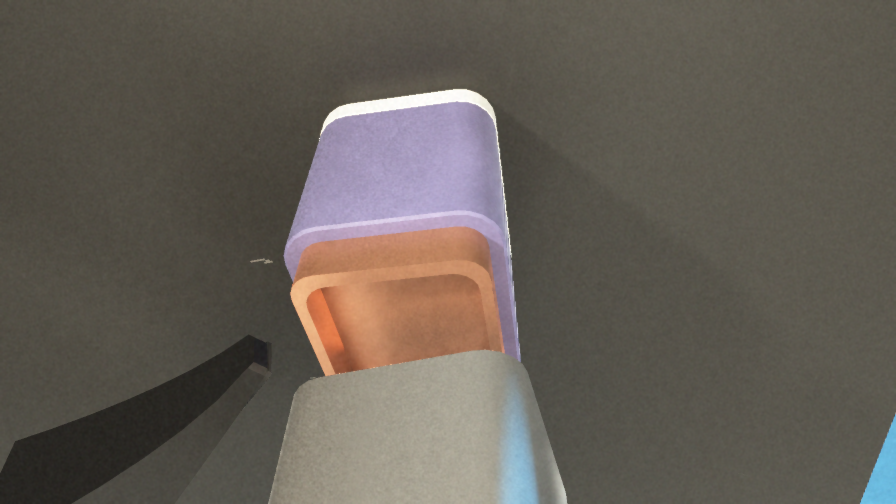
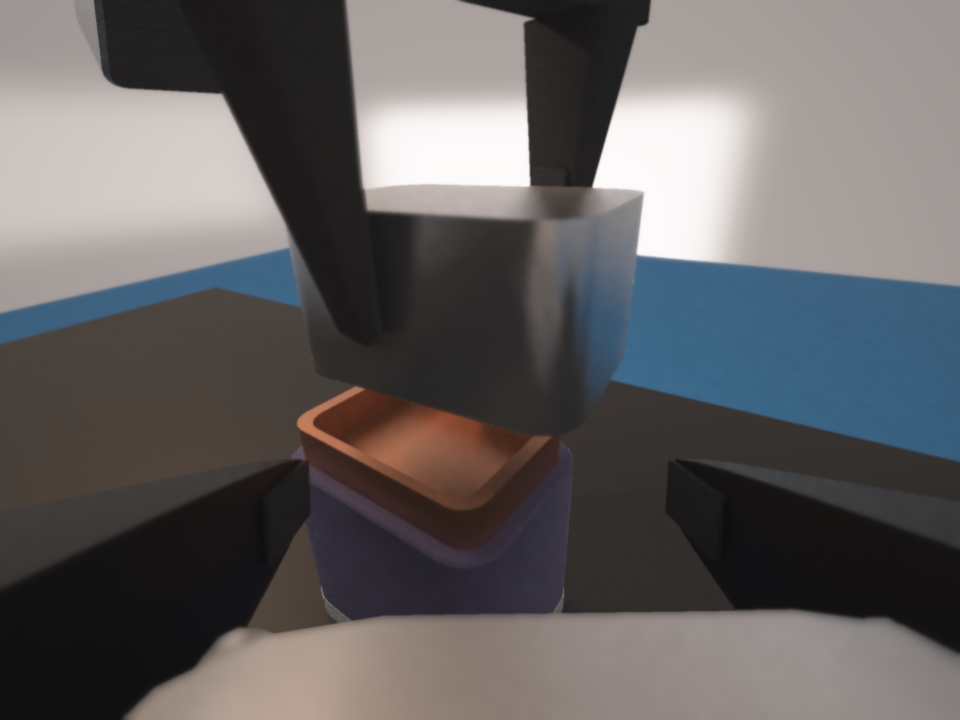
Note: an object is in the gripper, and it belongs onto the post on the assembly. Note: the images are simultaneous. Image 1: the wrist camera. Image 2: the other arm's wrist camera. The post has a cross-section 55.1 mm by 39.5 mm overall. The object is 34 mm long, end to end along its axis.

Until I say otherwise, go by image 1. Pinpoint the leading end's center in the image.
[441, 453]

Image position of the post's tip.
[410, 361]

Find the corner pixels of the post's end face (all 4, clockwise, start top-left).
[282, 278], [487, 256], [513, 426], [353, 439]

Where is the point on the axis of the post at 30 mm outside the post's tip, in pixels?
[401, 492]

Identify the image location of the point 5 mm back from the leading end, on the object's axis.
[441, 476]

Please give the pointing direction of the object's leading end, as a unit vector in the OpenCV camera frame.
[0.01, -0.65, 0.76]

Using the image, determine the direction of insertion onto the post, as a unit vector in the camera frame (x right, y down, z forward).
[0.01, -0.65, 0.76]

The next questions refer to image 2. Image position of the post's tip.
[427, 419]

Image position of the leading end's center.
[471, 356]

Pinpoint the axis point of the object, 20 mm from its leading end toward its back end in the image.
[468, 267]

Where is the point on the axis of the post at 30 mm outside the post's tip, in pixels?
[417, 299]

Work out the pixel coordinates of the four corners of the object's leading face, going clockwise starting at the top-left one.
[296, 370], [419, 307], [632, 344], [568, 449]

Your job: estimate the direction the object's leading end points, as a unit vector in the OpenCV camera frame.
[0.02, 0.90, 0.43]

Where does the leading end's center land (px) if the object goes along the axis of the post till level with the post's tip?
[473, 421]

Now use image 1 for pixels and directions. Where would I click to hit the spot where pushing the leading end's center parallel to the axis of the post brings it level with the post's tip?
[443, 386]

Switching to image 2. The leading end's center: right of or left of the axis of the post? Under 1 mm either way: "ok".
Right

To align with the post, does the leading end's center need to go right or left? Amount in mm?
11 mm left

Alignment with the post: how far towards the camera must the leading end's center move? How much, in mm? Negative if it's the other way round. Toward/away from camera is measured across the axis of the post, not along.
-2

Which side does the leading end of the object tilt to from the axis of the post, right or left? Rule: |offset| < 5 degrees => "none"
none

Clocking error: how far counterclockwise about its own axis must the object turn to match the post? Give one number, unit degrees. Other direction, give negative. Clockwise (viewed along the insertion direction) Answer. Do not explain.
-7

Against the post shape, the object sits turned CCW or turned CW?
CCW

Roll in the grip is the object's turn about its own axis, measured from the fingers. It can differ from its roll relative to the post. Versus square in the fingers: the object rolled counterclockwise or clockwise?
Counterclockwise

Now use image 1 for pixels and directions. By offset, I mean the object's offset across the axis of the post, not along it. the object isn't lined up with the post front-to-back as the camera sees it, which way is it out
back, away from the camera

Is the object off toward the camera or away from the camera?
away from the camera
